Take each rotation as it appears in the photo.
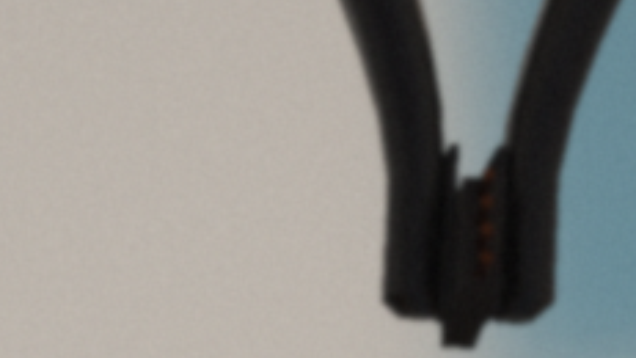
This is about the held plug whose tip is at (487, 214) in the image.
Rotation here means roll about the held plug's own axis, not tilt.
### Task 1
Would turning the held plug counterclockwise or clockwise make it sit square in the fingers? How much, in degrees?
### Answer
0.2° clockwise
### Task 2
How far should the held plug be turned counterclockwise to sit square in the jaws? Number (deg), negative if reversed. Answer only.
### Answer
-0.2
